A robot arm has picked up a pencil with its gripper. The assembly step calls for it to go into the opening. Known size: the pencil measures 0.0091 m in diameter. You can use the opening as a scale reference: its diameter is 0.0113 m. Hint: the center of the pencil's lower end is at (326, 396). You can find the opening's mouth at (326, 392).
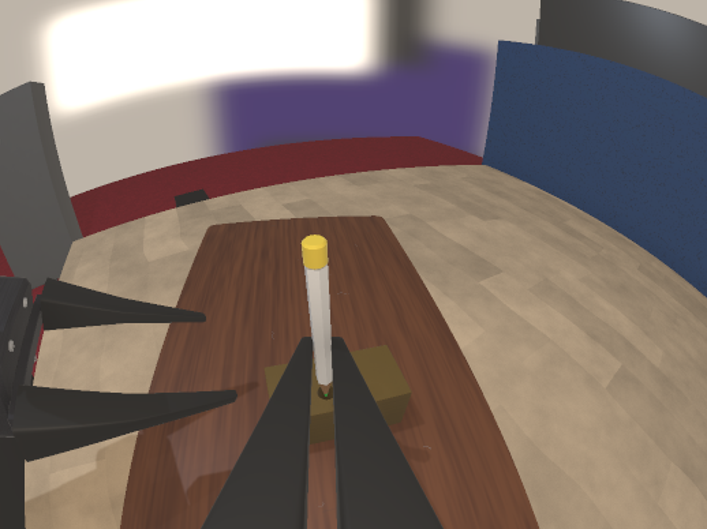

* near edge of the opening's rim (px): (326, 399)
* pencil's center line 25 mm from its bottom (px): (324, 371)
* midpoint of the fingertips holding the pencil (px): (322, 339)
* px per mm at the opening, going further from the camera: 1.3
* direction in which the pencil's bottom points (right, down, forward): [0.05, 0.71, 0.71]
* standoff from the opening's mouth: 8.5 mm
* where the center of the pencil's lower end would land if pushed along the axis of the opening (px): (325, 404)
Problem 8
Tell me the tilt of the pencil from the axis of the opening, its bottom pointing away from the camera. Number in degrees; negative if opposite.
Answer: 4
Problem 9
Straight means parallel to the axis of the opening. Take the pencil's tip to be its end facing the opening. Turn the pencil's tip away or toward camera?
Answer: toward
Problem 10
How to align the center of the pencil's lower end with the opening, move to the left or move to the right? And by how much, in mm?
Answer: right, 0.2 mm
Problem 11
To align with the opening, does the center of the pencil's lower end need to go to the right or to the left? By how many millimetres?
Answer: right, 0.2 mm
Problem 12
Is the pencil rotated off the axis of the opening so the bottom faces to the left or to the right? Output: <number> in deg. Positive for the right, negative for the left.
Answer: 3
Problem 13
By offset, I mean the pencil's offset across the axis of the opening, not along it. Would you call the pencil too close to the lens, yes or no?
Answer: Yes
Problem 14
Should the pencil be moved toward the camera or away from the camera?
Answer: away from the camera
